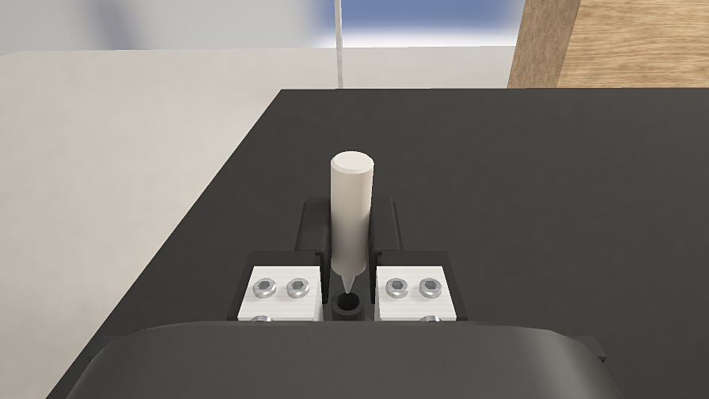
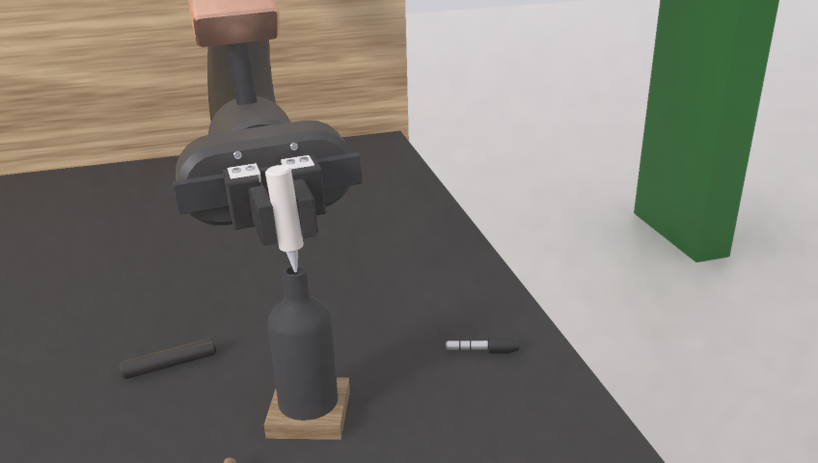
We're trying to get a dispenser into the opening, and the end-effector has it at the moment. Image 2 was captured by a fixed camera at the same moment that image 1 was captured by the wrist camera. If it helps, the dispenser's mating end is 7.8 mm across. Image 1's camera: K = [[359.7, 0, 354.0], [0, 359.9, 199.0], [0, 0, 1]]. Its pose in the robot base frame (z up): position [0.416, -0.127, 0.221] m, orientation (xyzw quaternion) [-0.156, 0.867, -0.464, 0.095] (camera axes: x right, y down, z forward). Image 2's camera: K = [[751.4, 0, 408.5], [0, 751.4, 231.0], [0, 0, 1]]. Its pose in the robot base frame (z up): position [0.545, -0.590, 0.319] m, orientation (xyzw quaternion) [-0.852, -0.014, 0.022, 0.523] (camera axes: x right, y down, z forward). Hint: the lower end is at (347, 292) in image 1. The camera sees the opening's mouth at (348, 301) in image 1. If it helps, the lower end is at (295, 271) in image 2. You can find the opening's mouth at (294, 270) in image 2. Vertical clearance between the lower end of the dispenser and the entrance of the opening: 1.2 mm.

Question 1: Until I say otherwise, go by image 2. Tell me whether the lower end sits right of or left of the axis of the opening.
Right
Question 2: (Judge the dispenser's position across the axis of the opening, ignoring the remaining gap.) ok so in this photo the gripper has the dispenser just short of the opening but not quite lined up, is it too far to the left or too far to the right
too far to the right
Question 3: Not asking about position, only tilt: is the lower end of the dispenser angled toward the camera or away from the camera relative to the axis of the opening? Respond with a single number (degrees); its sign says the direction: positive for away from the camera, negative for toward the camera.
-1.5
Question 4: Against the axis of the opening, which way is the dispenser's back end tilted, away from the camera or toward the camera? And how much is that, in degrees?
Away, 1.5°
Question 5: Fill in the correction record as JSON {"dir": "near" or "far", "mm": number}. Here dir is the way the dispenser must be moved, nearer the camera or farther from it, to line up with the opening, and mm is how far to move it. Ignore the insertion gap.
{"dir": "far", "mm": 3.7}
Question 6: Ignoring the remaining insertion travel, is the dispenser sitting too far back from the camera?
No.
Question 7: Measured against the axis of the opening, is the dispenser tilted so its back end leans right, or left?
Left
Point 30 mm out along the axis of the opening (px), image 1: (345, 245)
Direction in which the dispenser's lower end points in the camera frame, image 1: [-0.04, 0.81, 0.58]
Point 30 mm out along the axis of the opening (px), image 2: (289, 223)
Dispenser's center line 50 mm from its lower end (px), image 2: (281, 191)
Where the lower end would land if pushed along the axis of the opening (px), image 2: (295, 273)
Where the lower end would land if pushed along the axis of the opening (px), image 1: (347, 294)
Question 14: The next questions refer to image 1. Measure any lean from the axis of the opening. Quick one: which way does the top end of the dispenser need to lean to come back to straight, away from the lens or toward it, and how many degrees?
Away from the lens, 2.1°
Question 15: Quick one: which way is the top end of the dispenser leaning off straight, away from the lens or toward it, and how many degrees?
Toward the lens, 2.1°
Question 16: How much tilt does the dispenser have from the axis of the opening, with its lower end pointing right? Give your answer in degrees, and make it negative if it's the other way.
-3.1
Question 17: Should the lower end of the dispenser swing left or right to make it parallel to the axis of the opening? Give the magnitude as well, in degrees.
Right, 3.1°
